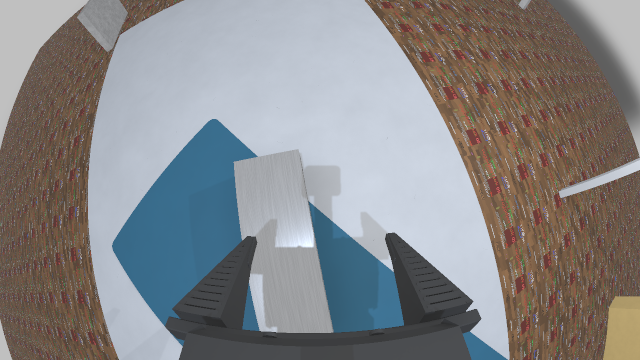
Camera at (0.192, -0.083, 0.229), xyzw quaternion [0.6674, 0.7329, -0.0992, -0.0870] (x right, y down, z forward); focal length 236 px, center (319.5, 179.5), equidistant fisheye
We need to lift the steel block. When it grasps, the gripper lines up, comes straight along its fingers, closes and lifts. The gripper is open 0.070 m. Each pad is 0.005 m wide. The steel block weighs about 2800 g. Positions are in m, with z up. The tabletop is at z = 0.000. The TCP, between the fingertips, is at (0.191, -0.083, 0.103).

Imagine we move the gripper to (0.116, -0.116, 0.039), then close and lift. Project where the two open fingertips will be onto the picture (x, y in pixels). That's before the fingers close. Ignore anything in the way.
(253, 150) and (331, 148)

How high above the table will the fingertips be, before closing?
0.039 m

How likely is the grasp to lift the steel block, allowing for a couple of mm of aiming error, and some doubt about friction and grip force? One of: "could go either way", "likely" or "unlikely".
unlikely
